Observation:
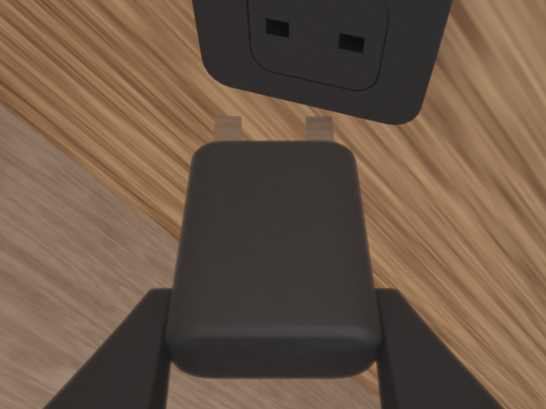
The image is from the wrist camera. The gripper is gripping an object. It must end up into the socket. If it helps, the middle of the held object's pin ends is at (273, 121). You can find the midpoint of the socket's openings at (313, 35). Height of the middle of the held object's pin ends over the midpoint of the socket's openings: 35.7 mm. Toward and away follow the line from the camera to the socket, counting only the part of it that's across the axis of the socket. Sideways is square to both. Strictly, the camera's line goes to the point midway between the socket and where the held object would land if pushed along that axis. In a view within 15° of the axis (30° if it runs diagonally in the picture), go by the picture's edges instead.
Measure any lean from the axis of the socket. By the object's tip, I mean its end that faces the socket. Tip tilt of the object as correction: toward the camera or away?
As correction, the tip should be tilted 12° toward the camera.
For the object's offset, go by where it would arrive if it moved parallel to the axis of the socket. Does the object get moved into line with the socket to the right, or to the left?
left
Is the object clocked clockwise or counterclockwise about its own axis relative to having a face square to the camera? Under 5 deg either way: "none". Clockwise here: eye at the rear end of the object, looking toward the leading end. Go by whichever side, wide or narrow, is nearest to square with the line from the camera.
none
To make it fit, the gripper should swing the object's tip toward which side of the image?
Right
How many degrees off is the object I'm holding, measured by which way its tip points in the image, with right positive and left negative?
-18°
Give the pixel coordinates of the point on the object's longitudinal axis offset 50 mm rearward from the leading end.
(273, 299)
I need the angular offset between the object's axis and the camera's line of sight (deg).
40 deg
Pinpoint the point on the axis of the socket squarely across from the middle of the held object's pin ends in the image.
(268, 118)
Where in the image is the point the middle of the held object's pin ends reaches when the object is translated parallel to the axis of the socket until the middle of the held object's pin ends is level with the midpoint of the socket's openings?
(318, 38)
